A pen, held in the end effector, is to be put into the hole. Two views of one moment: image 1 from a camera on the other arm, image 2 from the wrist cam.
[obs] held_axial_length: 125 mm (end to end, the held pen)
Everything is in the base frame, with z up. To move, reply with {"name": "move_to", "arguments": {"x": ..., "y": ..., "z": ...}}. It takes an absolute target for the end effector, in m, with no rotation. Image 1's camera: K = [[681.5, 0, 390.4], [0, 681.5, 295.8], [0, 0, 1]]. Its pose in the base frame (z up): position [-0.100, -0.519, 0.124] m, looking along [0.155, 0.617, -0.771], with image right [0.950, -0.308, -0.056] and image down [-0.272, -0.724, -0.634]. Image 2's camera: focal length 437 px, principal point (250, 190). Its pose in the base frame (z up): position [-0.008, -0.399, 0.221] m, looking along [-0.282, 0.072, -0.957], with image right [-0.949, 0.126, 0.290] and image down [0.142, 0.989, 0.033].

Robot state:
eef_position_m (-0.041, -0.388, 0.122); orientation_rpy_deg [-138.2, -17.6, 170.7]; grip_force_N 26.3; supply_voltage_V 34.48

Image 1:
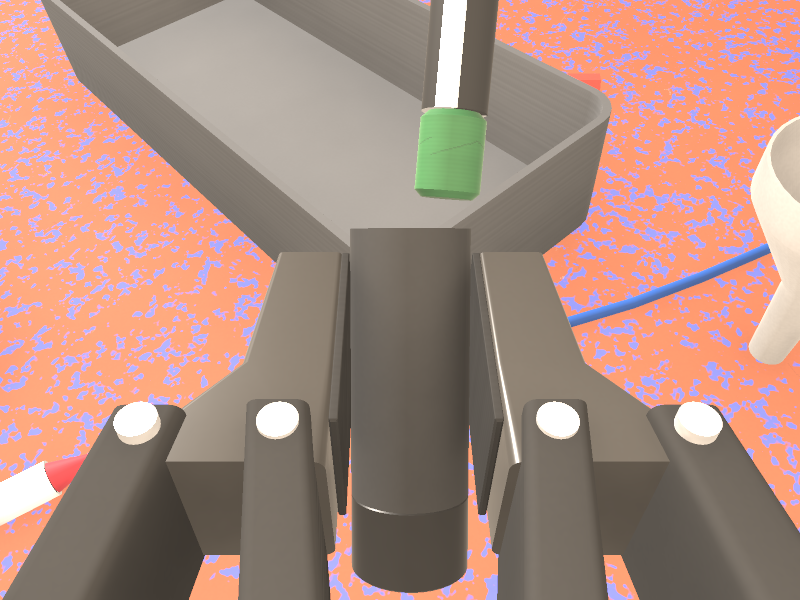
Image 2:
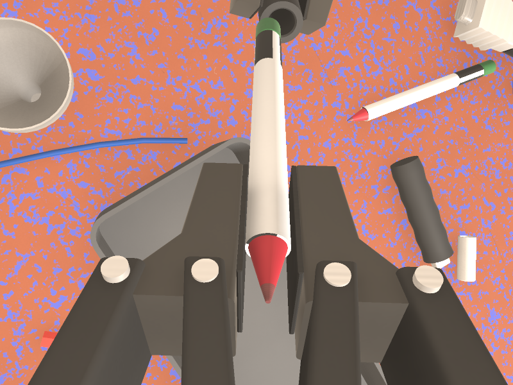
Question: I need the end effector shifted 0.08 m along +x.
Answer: {"name": "move_to", "arguments": {"x": 0.039, "y": -0.388, "z": 0.122}}
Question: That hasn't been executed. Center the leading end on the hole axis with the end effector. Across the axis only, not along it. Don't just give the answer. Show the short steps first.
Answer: Now at (-0.041, -0.388, 0.122)
Move by (-0.005, 0.001, 0.002)
x: -0.041 - 0.005 = -0.046
y: -0.388 + 0.001 = -0.387
z: 0.122 + 0.002 = 0.124
Answer: {"name": "move_to", "arguments": {"x": -0.046, "y": -0.387, "z": 0.124}}
